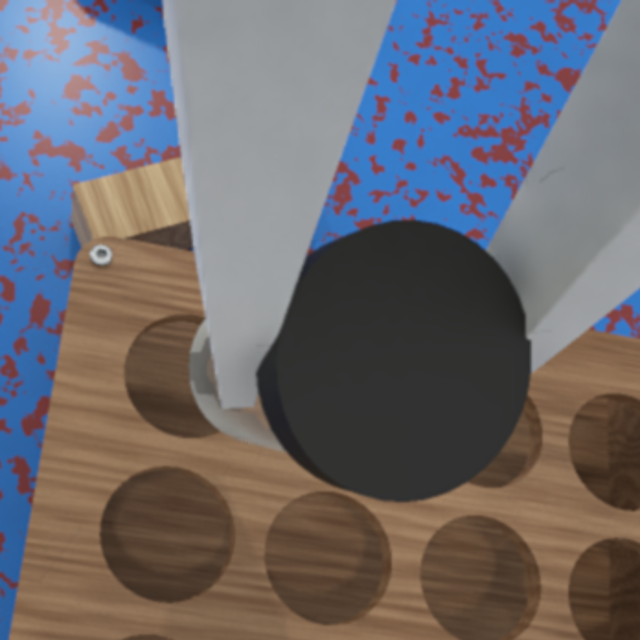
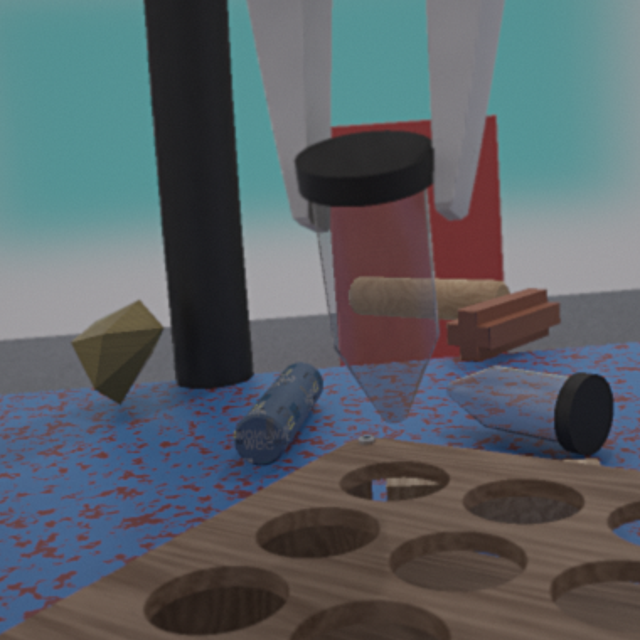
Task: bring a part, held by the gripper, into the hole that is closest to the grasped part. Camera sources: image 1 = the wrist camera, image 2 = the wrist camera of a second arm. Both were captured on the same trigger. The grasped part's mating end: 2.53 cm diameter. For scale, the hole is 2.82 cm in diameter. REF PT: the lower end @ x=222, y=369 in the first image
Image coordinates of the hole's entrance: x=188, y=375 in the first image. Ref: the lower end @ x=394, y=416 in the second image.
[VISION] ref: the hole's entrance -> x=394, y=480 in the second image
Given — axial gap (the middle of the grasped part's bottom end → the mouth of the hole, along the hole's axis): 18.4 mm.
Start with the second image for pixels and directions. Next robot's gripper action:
Swing the part's top 2.5° right and 17.7° to the far side, pivoting on its lower end. Shift the part 1.1 mm left and 5.3 mm to the far side. Then guide it straight in.
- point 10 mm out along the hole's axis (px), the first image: x=197, y=360
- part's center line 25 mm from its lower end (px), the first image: x=268, y=367
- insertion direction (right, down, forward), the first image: [-0.16, 0.22, 0.96]
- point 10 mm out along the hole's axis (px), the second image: x=392, y=442
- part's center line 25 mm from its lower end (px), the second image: x=384, y=327
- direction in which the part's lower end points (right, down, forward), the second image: [0.12, 0.89, 0.44]
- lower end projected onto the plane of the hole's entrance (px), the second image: x=399, y=487
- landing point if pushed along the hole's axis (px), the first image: x=203, y=395
